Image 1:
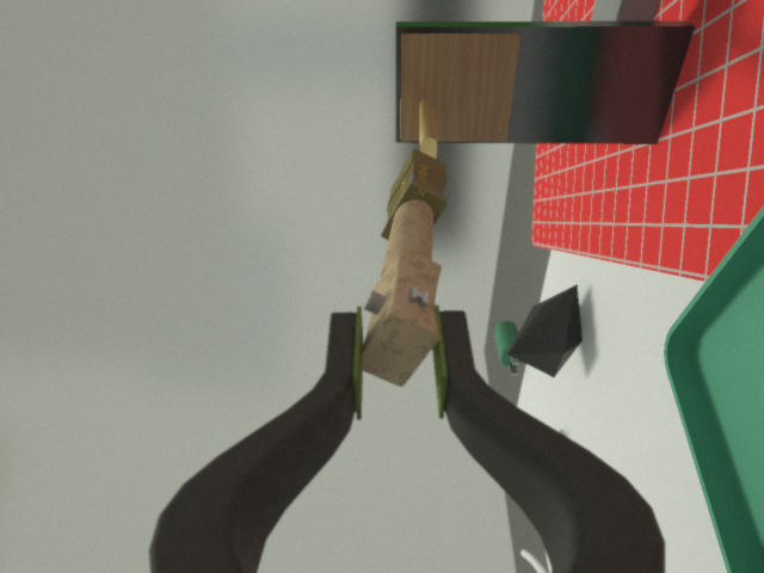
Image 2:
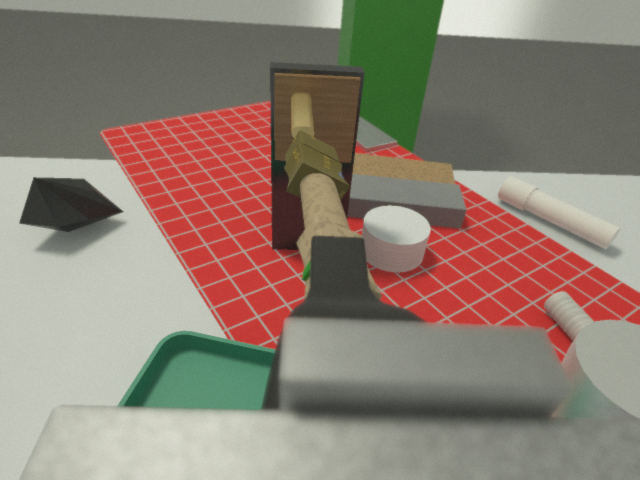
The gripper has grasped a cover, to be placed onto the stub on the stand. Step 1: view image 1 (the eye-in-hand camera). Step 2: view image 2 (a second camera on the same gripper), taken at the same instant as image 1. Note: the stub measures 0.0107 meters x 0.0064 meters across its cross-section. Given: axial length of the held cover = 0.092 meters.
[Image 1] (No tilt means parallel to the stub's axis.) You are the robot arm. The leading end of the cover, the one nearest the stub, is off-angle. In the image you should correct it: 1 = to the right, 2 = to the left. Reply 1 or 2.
2
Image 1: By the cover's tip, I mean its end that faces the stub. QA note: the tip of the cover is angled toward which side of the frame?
Right
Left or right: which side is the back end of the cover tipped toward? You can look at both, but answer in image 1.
Left
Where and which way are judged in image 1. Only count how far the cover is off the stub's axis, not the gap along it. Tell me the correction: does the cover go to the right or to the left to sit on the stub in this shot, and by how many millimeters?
To the right, 4.0 millimeters
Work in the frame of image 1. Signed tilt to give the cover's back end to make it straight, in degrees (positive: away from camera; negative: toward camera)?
+3°
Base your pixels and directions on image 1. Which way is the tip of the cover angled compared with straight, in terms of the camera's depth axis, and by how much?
Away from the camera, 3°
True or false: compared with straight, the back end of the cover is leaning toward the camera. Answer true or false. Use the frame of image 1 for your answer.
true
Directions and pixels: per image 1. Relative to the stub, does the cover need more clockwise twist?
No.
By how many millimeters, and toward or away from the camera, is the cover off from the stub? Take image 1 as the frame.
2.5 mm toward the camera.
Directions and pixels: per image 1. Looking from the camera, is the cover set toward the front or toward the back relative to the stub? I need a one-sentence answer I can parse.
It is set toward the front.
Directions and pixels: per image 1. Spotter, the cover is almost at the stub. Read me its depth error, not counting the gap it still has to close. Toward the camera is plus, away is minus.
+2.5 mm
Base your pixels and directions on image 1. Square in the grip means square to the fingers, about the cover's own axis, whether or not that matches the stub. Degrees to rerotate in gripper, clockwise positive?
-27°
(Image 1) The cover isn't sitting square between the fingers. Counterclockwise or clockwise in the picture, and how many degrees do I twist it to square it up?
Counterclockwise, 27°
